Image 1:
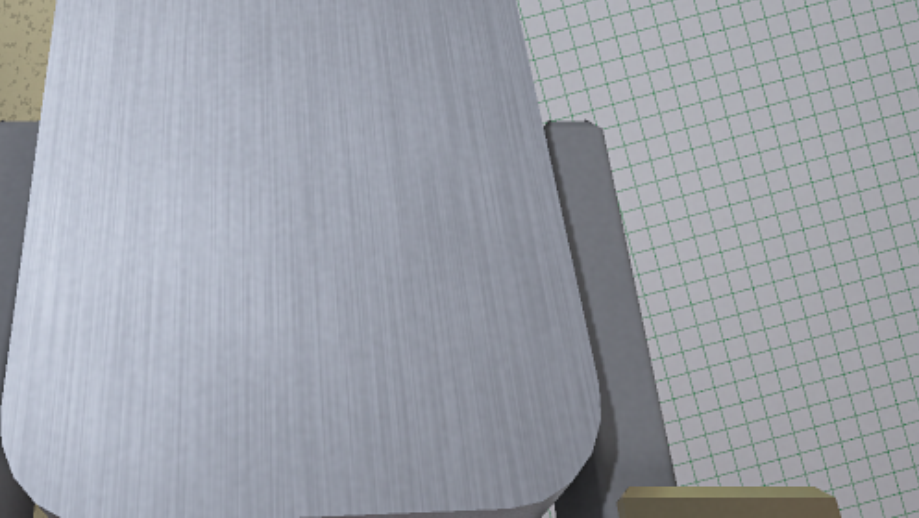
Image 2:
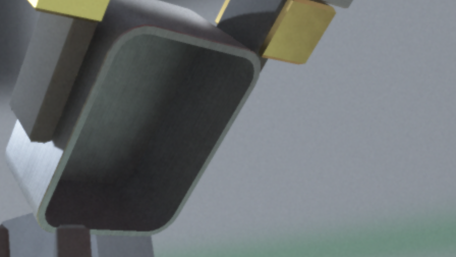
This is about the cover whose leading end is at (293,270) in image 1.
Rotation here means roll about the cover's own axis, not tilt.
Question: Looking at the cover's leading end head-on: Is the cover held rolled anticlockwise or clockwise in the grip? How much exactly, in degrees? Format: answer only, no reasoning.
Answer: 2 degrees clockwise
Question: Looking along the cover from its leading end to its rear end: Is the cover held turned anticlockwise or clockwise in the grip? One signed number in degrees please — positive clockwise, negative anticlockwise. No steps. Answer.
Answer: 2
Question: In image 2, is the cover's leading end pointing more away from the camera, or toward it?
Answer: Toward
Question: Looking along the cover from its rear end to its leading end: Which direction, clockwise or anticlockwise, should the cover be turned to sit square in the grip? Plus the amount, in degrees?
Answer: 2 degrees clockwise
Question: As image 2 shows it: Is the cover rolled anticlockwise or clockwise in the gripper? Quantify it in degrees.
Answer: 2 degrees clockwise
